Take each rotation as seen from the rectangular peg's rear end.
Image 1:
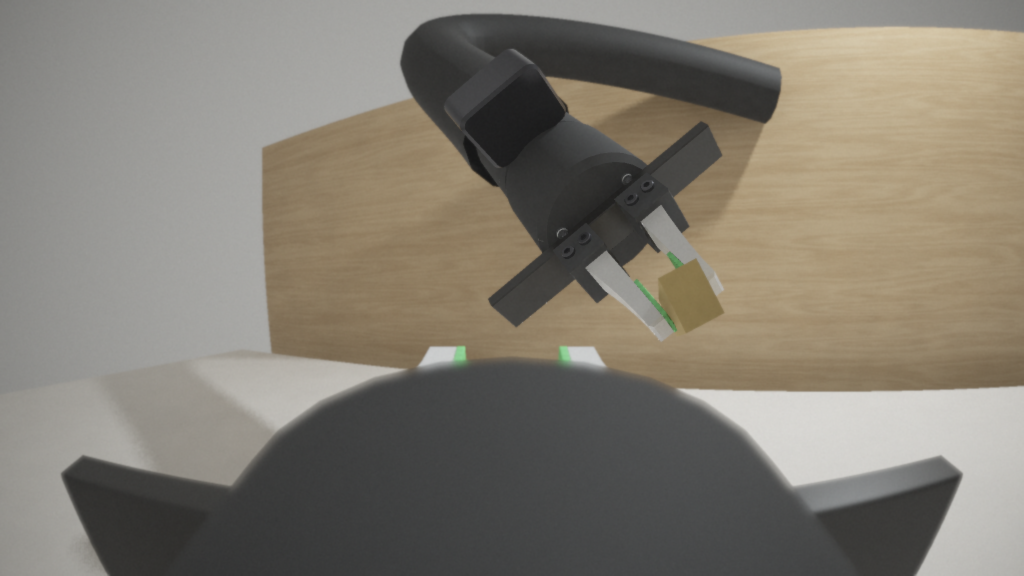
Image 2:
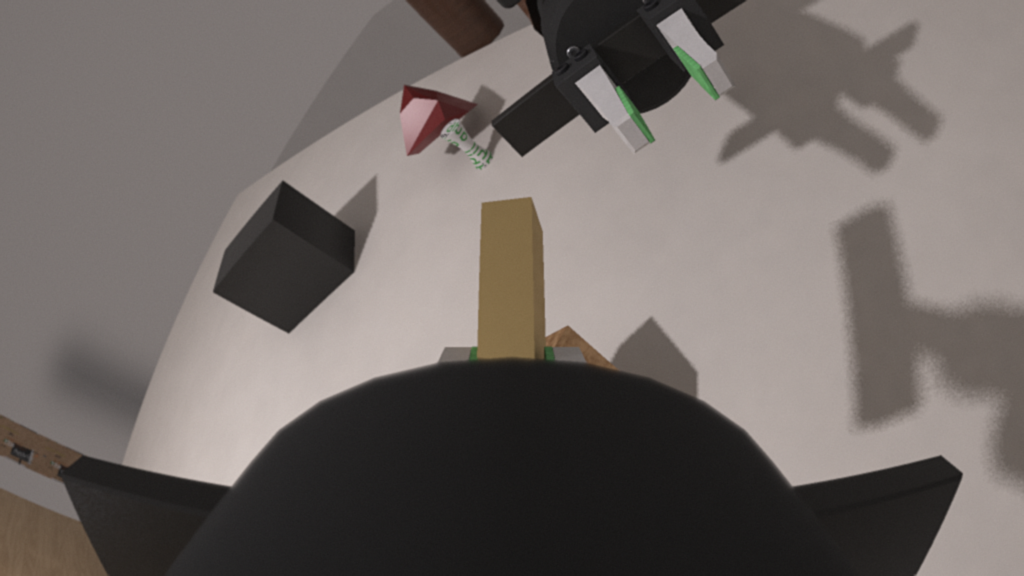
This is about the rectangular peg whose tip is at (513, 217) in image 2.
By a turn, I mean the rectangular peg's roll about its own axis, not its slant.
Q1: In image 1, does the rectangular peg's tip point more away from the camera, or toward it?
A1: toward
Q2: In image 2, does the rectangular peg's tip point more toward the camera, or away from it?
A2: away
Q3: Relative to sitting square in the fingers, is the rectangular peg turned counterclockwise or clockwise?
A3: counterclockwise
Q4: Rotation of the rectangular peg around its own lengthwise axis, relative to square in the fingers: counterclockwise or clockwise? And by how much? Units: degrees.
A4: counterclockwise, 12°
